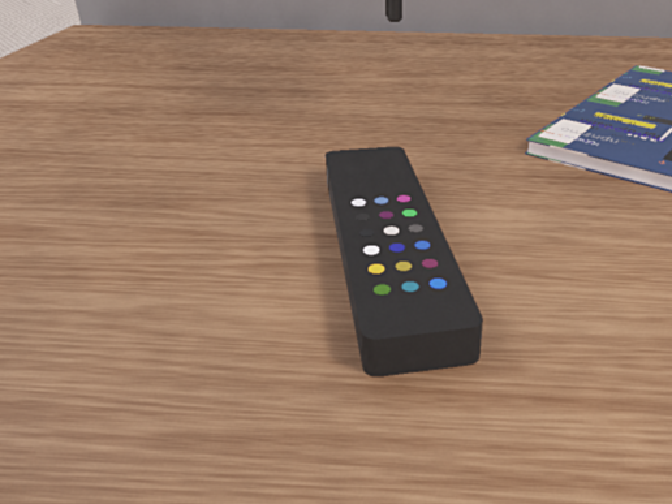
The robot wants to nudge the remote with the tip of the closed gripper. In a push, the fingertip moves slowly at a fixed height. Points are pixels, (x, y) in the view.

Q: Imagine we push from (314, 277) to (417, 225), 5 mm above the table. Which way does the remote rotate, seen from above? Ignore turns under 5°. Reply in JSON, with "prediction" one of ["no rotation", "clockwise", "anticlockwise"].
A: {"prediction": "no rotation"}
